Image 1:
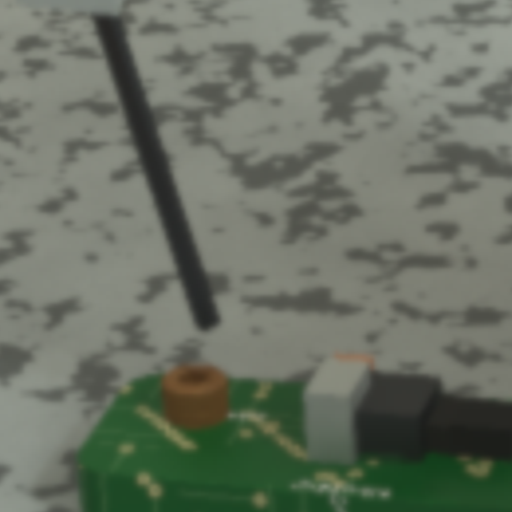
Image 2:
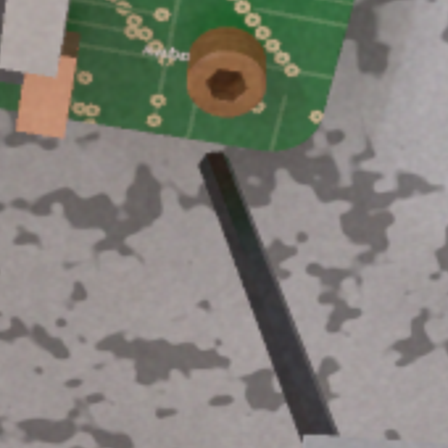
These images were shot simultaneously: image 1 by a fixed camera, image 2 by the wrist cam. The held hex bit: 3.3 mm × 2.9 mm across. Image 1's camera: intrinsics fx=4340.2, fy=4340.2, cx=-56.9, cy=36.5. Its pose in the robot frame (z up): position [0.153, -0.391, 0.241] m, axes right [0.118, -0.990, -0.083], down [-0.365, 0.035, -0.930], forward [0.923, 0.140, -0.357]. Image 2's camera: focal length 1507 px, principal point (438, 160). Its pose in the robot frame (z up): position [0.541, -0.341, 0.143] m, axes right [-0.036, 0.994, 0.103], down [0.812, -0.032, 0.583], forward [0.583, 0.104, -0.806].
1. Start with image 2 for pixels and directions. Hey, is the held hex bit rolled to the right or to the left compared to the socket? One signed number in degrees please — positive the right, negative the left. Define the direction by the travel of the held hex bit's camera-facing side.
-11

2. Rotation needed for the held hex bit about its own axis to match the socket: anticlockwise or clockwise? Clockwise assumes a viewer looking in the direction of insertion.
Clockwise

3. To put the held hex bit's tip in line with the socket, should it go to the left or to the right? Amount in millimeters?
Right, 1 mm

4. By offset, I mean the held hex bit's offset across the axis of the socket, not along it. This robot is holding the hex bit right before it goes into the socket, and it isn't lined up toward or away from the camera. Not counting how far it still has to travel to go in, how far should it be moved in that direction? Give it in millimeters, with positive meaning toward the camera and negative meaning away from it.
+7 mm

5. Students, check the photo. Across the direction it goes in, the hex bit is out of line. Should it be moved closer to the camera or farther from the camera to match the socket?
Closer

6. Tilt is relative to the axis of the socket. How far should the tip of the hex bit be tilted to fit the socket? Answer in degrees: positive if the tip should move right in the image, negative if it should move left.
+15°

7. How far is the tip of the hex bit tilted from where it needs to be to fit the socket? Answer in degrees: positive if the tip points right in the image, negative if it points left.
-15°

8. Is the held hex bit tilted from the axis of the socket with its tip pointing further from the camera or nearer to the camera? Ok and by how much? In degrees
Nearer, 3 degrees

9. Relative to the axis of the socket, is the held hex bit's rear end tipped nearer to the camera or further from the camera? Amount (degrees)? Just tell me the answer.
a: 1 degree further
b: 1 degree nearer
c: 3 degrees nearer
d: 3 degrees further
d
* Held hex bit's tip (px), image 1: (209, 326)
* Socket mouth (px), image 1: (194, 376)
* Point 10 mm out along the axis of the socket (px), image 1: (188, 301)
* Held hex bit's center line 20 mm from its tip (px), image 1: (159, 177)
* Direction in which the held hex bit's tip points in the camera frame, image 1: [0.32, 0.92, 0.25]
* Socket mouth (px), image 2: (226, 86)
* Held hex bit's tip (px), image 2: (213, 161)
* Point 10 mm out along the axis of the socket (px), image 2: (225, 143)
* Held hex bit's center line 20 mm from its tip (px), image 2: (264, 293)
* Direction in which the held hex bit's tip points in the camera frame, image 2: [-0.34, -0.61, 0.71]
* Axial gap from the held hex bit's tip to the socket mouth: 3 mm
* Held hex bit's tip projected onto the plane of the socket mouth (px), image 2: (214, 142)
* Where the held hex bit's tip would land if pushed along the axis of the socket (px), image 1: (211, 351)

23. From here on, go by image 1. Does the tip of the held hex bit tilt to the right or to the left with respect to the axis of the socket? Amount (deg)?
Right, 14 degrees
